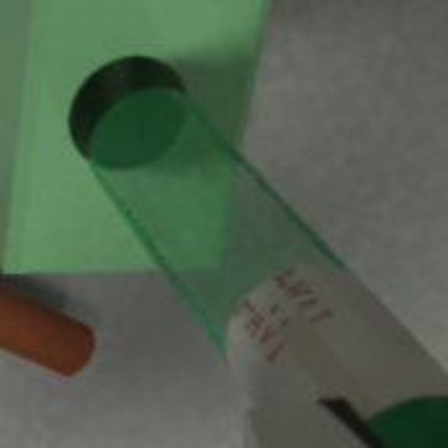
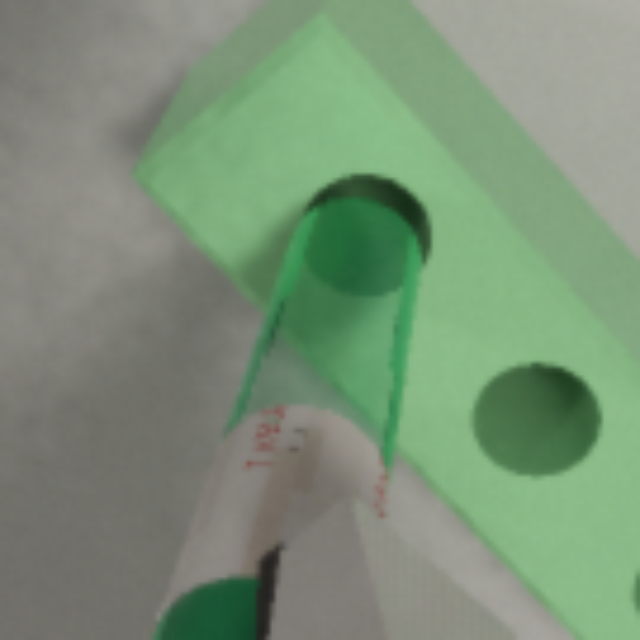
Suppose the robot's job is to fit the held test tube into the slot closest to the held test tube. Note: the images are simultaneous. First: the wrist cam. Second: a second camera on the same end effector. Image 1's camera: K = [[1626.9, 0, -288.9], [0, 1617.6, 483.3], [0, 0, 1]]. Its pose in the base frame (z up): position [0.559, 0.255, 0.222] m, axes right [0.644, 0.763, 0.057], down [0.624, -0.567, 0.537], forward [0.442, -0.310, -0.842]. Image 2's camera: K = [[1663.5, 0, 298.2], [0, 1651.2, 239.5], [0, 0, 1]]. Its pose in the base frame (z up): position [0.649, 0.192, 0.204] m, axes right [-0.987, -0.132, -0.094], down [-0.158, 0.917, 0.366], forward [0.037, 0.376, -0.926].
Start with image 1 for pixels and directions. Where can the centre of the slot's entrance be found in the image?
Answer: [128, 114]

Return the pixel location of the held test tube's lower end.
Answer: [144, 141]

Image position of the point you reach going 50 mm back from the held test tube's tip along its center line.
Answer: [313, 348]

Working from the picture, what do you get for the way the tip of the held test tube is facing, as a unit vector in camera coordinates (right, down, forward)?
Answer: [-0.08, -0.55, 0.83]

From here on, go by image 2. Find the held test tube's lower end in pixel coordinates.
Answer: [355, 256]

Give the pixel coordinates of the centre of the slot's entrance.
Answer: [365, 236]

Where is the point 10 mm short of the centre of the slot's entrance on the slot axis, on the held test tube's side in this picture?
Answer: [359, 272]

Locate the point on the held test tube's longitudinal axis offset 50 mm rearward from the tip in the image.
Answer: [295, 504]

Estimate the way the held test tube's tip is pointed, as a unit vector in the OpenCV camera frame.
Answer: [0.12, -0.37, 0.92]

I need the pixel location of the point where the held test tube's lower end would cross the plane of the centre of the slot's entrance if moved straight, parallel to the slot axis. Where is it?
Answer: [359, 231]

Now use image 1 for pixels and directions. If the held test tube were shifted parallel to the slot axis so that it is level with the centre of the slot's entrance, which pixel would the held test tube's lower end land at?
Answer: [128, 120]

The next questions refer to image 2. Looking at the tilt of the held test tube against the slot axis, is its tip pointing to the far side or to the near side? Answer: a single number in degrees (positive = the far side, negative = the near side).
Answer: -0.5
